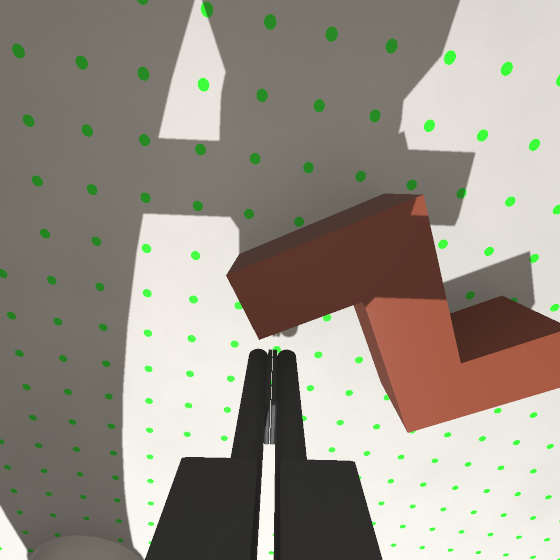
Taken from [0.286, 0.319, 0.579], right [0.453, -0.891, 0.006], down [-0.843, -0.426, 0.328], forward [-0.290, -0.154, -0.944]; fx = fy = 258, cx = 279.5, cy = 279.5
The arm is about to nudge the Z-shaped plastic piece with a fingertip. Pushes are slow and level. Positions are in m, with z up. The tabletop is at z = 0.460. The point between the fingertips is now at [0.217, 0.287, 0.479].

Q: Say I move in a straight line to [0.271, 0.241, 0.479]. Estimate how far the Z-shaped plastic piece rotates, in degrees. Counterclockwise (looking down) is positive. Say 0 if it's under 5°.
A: 0

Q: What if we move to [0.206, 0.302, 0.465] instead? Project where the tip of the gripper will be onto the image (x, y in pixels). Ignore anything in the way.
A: [237, 353]

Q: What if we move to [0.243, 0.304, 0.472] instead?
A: [264, 296]

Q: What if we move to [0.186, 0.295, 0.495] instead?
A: [223, 435]
